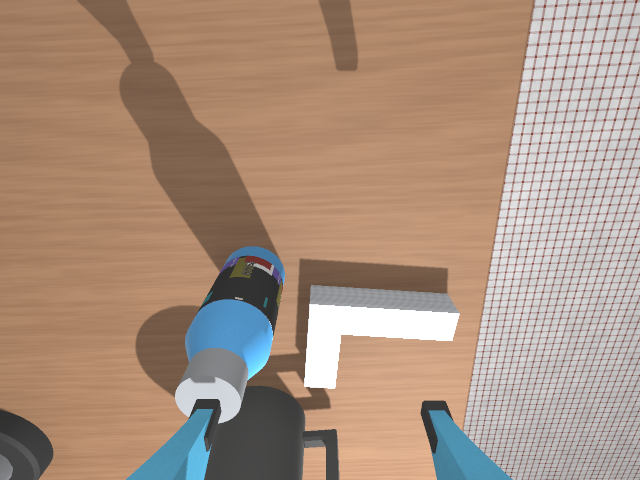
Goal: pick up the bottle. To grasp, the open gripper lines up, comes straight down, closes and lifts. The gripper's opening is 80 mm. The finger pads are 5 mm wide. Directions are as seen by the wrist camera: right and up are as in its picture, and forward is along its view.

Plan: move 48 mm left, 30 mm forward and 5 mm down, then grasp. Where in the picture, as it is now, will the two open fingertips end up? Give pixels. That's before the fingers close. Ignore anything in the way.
(138, 386) and (303, 387)

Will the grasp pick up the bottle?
Yes
